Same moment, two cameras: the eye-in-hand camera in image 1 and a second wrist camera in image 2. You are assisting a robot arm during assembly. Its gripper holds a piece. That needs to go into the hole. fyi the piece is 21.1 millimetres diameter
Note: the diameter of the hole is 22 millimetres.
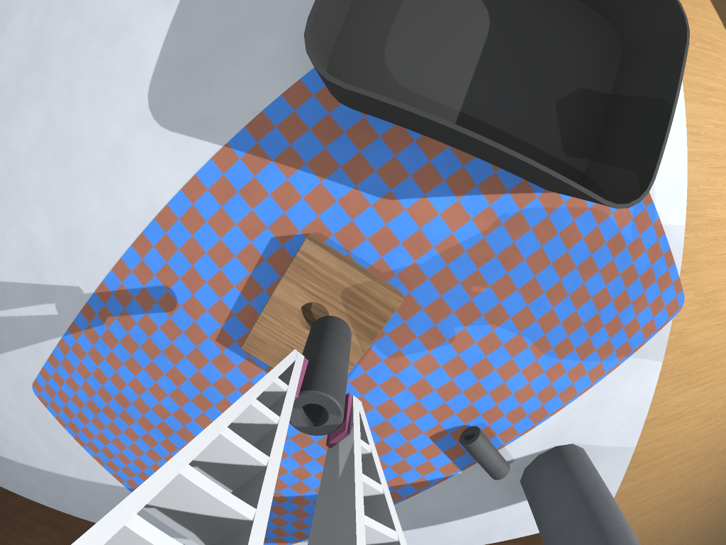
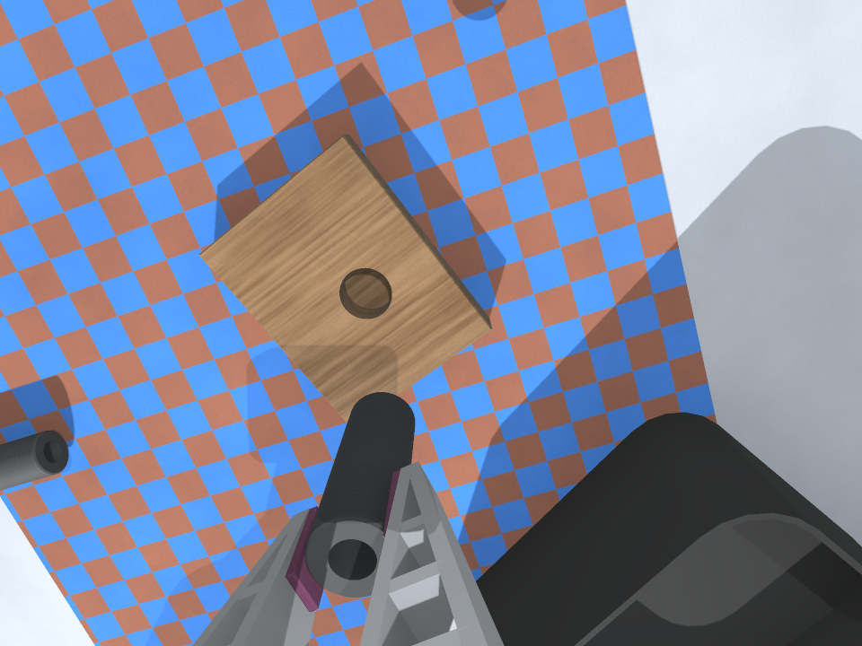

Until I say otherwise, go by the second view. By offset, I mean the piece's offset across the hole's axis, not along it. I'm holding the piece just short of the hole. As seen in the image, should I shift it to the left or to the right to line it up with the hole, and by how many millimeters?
To the left, 20.3 mm
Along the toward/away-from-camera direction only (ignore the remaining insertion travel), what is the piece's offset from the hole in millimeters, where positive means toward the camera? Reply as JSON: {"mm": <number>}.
{"mm": -19.0}
